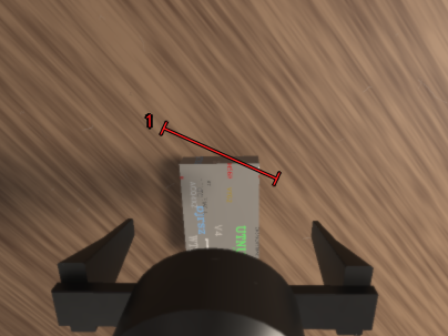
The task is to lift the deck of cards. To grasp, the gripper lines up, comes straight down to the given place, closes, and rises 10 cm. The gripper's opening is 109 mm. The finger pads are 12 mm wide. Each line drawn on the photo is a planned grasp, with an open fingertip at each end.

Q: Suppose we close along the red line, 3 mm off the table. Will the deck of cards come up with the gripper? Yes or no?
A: No
